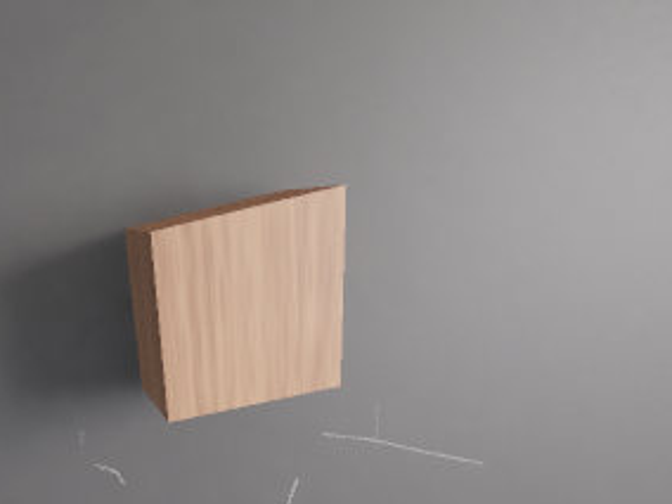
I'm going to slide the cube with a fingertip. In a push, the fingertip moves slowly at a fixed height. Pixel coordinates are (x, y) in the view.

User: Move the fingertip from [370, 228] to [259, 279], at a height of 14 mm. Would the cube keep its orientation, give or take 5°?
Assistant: Yes
